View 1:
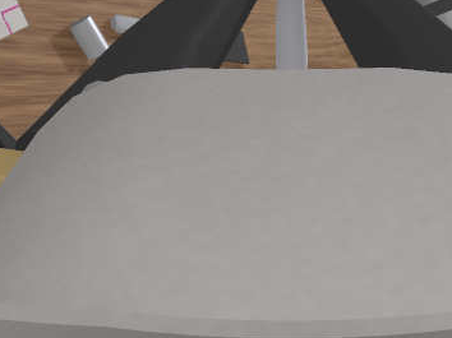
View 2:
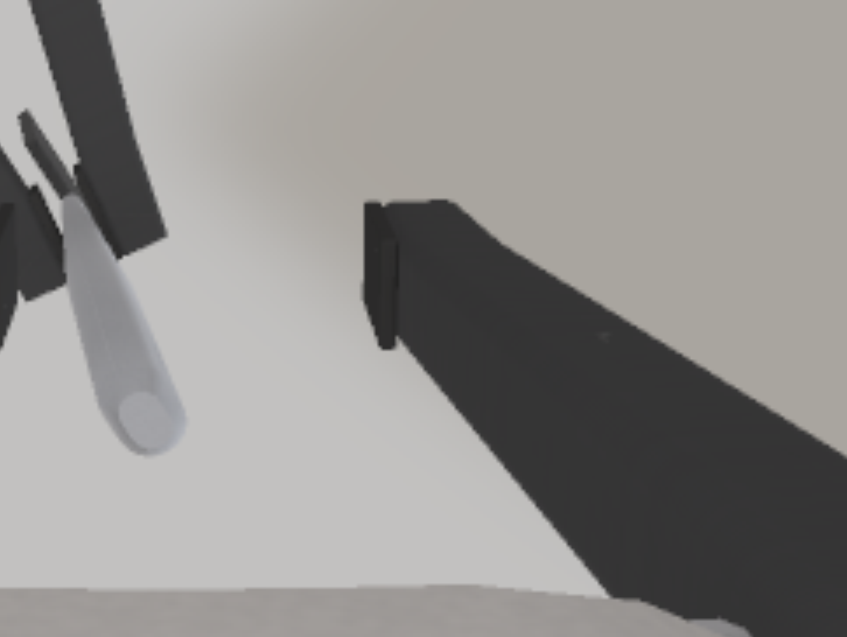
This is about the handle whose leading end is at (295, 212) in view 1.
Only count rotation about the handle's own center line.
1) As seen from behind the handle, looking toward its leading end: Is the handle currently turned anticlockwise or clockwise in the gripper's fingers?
clockwise
